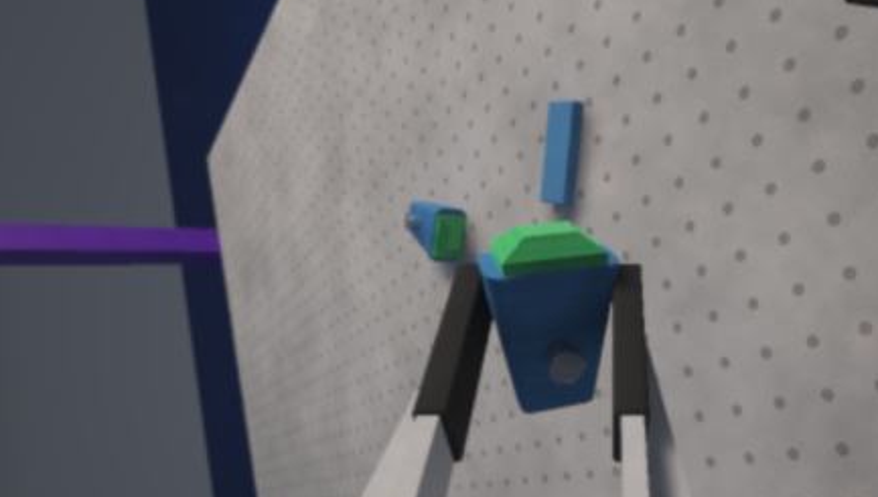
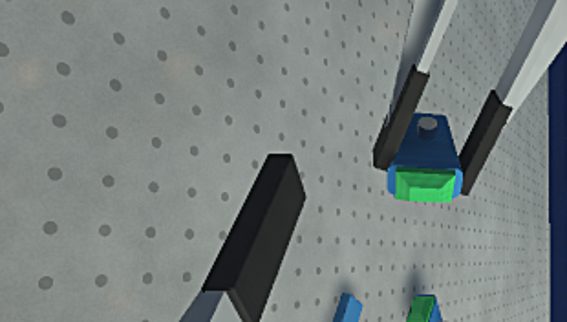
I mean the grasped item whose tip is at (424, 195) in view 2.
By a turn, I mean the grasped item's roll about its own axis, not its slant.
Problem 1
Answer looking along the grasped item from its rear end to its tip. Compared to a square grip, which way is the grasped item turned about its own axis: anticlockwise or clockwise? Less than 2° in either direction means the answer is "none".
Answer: clockwise
